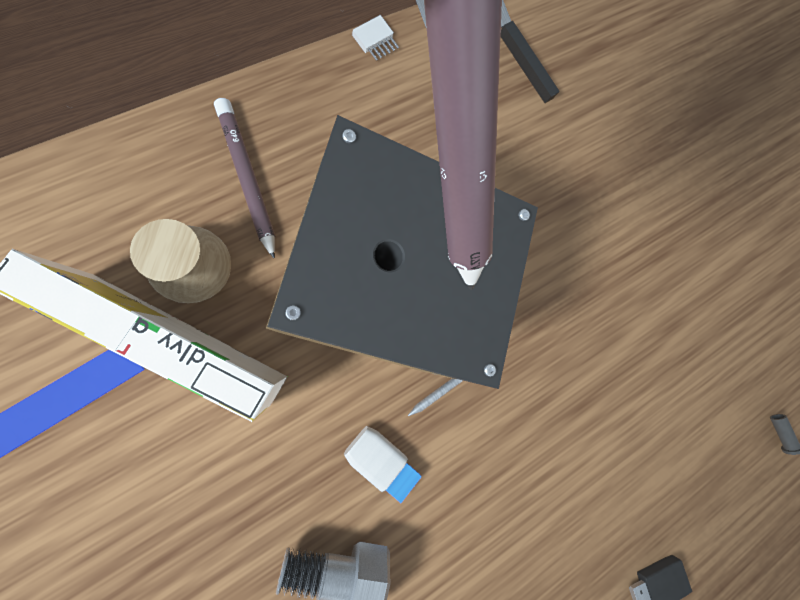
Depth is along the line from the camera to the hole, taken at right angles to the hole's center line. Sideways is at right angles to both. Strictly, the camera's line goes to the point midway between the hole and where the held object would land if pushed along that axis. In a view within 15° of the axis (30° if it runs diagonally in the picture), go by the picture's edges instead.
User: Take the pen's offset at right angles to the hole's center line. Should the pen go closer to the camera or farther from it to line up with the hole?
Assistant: Closer

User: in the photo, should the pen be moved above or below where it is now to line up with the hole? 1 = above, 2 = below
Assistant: 1

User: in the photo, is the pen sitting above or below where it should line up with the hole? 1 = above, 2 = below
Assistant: 2

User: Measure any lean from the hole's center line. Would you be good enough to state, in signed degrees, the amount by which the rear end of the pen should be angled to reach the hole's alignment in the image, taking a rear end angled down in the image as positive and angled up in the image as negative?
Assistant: +40.0°

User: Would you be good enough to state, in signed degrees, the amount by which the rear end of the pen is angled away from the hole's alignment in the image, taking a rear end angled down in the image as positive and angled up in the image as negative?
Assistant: -40.0°

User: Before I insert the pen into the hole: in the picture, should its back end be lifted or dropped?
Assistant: Dropped

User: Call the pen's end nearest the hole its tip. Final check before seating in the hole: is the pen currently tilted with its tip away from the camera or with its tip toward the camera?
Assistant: It is tilted with its tip 15.6° away from the camera.
